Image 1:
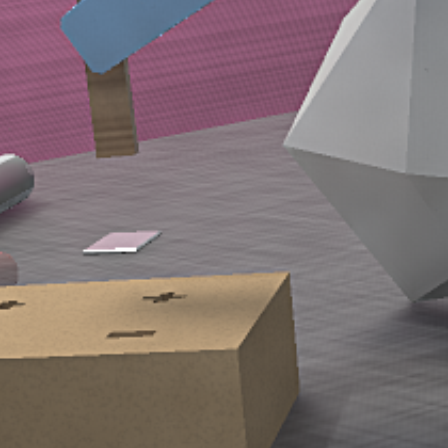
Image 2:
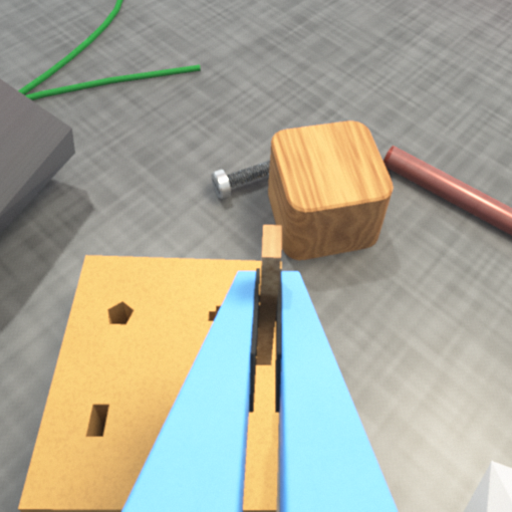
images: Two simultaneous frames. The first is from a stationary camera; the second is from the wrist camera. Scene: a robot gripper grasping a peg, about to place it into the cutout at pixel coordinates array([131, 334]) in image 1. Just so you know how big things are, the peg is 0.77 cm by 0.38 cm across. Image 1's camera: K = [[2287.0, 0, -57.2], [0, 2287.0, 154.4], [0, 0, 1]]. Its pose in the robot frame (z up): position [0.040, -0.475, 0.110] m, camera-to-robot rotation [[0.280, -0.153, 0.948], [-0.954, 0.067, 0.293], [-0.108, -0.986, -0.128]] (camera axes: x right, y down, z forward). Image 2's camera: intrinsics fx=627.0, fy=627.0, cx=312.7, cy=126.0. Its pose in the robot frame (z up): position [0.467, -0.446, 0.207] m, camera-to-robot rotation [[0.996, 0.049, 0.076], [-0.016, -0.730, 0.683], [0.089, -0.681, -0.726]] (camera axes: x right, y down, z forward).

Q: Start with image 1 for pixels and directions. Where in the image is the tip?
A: x=117, y=155
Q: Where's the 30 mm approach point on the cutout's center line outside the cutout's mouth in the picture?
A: x=114, y=166
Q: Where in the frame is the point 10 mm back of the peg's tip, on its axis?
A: x=111, y=104
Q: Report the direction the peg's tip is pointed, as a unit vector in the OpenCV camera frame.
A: [0.13, 0.98, 0.12]
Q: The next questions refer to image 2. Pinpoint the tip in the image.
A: x=264, y=350
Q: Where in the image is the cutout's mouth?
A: x=97, y=420
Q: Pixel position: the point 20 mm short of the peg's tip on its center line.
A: x=267, y=312
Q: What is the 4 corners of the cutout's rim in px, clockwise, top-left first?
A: x=92, y=404, x=109, y=404, x=103, y=436, x=85, y=436
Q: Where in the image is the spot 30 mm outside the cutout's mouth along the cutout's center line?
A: x=77, y=377
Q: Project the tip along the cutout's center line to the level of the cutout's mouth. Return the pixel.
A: x=261, y=388
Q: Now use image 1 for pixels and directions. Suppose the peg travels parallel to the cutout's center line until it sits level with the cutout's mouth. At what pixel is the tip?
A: x=130, y=284
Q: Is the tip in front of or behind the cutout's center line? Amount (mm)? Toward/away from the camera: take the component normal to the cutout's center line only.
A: Behind, 45 mm
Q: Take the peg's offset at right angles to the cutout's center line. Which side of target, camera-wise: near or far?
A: Far.
